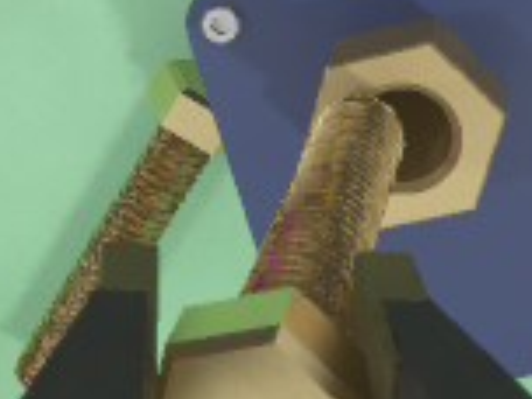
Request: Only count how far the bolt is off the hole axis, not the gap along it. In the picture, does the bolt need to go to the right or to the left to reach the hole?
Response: It needs to go to the right.

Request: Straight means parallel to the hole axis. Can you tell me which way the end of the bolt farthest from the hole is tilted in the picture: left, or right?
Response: Left

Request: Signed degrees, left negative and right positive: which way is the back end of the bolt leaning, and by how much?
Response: -2°
